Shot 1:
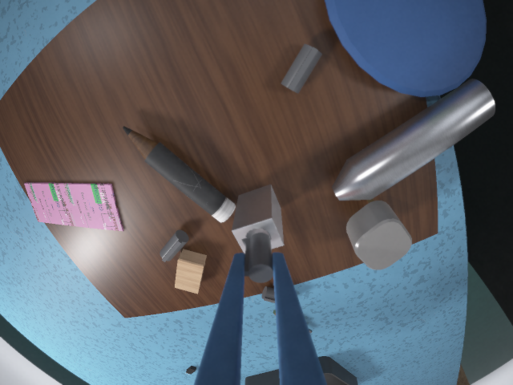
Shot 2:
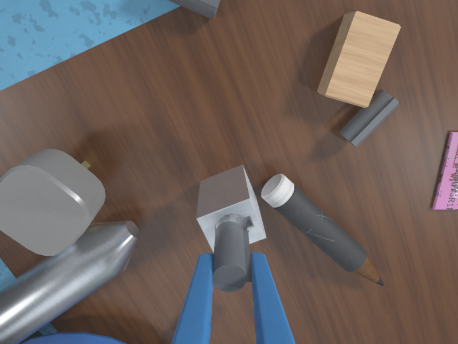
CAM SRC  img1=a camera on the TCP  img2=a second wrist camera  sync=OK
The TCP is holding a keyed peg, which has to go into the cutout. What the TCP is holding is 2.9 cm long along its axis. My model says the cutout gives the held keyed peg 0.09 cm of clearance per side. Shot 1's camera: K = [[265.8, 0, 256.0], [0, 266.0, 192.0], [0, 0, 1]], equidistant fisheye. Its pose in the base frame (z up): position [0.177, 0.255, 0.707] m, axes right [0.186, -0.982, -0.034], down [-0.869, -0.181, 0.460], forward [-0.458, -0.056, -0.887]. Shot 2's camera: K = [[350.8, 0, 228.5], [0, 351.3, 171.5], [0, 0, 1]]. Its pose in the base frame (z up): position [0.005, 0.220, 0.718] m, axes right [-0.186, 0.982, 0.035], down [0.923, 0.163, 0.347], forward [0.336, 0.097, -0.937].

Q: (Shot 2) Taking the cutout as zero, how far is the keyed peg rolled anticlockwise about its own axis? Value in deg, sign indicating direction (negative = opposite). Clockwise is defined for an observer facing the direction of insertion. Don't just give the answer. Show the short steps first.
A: Across its leading end, its midline runs from (212, 233) to (245, 233)
Matched to the cutout, that would run from (214, 238) to (244, 228)
So it's rolled about 21° clockwise
Answer: -21
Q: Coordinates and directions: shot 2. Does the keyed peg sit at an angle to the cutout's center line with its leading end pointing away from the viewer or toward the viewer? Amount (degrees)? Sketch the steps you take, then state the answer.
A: If it were straight, the keyed peg would be seen about 30° from end-on
It's seen about 34° from end-on
Its back end leans 34 - 30 = 4° away from the viewer, so its leading end points toward the viewer
Answer: 4° toward
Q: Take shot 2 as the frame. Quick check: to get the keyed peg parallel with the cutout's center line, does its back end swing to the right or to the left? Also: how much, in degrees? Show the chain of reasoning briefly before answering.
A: Leading end at (229, 233)
20 mm back along its center line: (229, 262)
If it were straight, that would be at (231, 260)
The difference has a component of 2.0 px to the left
At about 2.6 px/mm, that's 2.0 / 2.6 = 0.8 mm
Its back end leans asin(0.8 / 20) = 2° that way, so its leading end points to the right
Answer: 2° right
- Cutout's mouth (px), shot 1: (258, 238)
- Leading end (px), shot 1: (260, 241)
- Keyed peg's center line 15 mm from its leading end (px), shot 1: (260, 257)
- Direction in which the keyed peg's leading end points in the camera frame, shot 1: [0.00, -0.40, 0.91]
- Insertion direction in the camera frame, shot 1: [0.03, -0.46, 0.89]
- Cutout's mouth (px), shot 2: (231, 228)
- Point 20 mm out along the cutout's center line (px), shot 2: (234, 254)
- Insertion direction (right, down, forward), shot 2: [-0.03, -0.35, 0.94]
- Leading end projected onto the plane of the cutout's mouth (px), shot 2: (229, 229)
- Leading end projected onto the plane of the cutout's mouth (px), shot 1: (260, 238)
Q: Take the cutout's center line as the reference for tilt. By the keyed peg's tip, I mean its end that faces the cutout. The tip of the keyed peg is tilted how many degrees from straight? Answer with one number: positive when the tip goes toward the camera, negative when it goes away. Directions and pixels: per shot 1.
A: -4°
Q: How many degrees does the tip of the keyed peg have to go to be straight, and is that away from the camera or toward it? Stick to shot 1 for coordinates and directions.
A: 4°, toward the camera
